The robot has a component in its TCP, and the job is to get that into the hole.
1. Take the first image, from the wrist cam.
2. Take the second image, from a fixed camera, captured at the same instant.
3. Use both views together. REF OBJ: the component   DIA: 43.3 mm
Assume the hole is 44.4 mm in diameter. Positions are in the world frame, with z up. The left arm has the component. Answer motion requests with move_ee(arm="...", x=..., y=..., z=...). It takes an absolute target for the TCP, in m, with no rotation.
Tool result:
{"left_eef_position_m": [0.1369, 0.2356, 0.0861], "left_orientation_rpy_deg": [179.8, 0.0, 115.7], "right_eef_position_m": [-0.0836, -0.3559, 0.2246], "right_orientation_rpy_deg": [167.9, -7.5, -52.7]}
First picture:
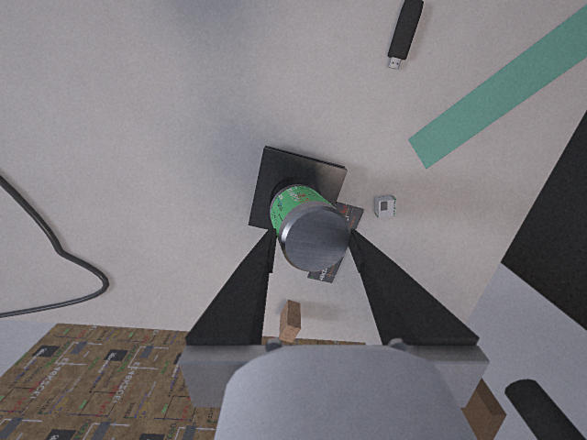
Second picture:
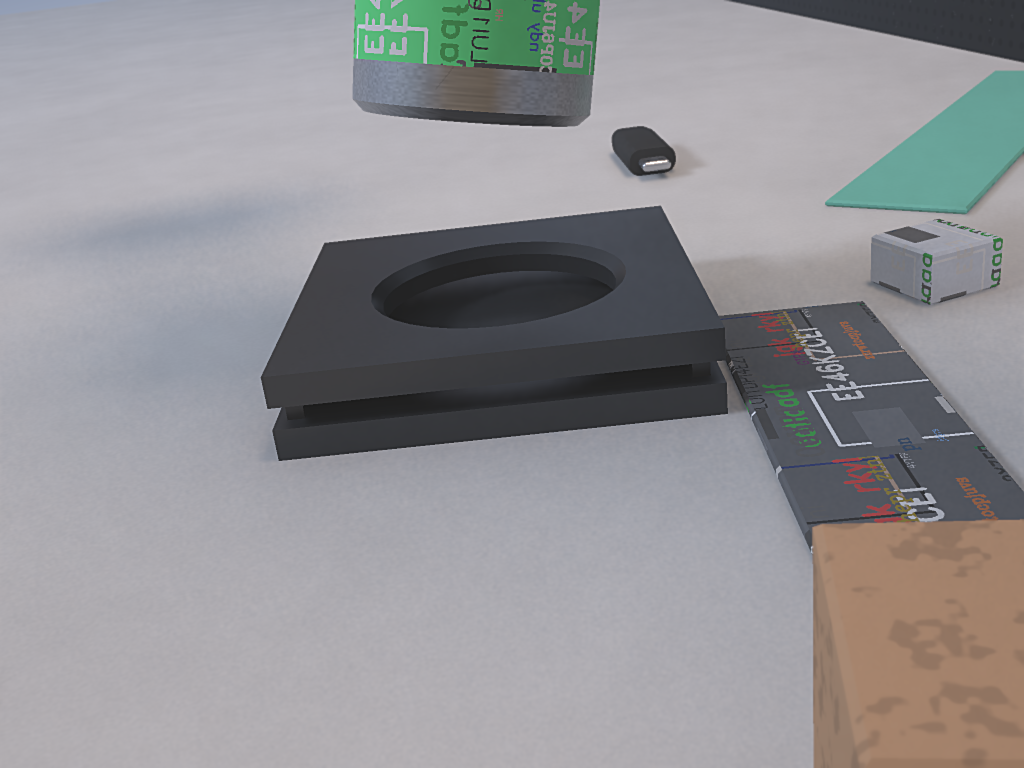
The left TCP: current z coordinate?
0.0861 m
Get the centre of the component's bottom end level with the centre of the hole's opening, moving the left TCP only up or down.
move_ee(arm="left", x=0.1369, y=0.2356, z=0.0560)
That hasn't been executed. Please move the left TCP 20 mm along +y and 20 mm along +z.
move_ee(arm="left", x=0.1369, y=0.2556, z=0.1061)
